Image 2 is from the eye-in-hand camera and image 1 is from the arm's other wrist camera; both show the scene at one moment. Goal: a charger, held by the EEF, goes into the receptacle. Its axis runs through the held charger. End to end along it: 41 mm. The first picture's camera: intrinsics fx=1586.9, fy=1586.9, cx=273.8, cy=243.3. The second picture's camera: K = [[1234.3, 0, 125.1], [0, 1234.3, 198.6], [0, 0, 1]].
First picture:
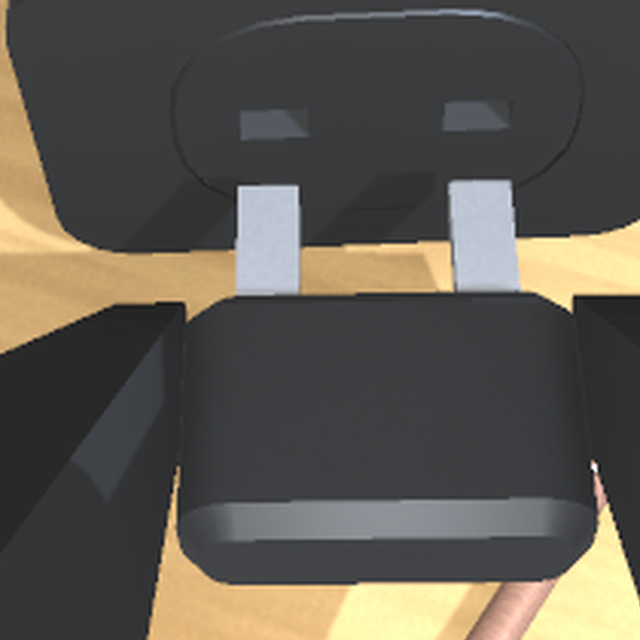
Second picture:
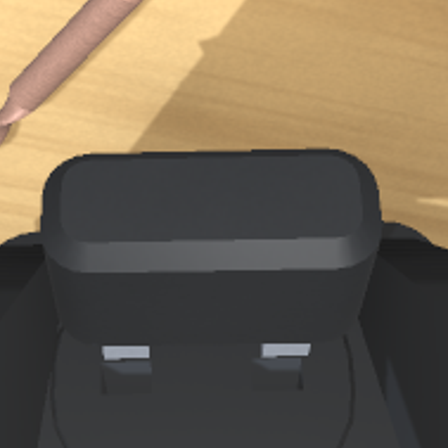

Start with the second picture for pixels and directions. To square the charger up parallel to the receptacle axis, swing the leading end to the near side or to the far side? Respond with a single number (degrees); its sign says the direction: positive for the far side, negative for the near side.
-2

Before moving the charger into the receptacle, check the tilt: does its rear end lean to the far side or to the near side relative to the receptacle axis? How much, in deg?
near side, 2°

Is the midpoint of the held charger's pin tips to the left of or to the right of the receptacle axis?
right

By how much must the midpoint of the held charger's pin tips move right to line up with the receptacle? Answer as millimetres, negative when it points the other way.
-0.7

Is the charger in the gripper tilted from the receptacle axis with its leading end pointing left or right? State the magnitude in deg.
left, 1°

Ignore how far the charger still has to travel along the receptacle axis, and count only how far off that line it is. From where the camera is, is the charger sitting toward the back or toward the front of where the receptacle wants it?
back

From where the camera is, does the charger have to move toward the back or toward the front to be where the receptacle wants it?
front
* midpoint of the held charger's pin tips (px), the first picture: (373, 191)
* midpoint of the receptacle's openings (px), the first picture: (376, 120)
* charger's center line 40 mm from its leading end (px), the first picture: (386, 546)
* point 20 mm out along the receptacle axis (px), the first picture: (386, 279)
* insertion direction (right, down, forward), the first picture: [-0.02, -0.85, 0.53]
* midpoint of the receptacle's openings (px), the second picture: (201, 376)
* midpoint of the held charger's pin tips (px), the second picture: (205, 345)
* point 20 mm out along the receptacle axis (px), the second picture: (199, 315)
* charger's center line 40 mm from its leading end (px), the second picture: (210, 204)
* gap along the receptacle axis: 8.5 mm
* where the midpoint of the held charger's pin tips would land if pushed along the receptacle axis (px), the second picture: (206, 369)
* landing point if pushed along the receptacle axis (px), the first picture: (369, 125)

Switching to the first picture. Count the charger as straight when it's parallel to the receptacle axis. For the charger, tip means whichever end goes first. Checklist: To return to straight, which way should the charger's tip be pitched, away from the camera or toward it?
The tip should be pitched 2° toward the camera.

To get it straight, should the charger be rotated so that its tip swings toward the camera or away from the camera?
Toward the camera
